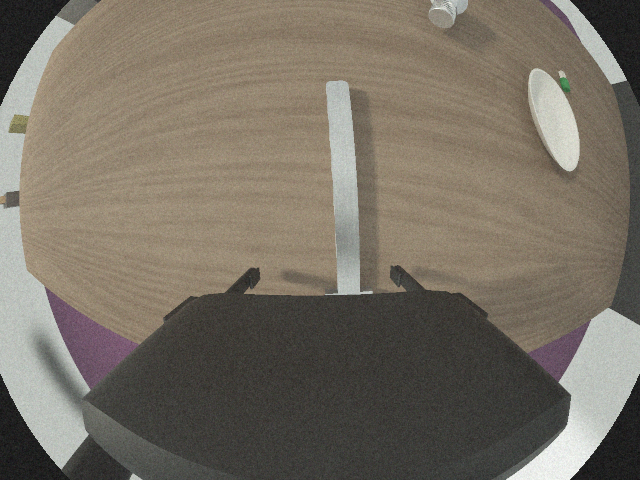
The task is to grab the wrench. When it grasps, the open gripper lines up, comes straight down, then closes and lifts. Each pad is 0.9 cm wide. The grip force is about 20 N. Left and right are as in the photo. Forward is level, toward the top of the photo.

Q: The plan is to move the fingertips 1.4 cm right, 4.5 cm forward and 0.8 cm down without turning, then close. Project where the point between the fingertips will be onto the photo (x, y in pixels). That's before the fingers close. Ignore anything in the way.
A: [345, 207]

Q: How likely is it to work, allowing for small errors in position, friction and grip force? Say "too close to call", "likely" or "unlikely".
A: likely

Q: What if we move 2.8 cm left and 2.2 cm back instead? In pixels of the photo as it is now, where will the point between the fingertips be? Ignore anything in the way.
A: [286, 300]
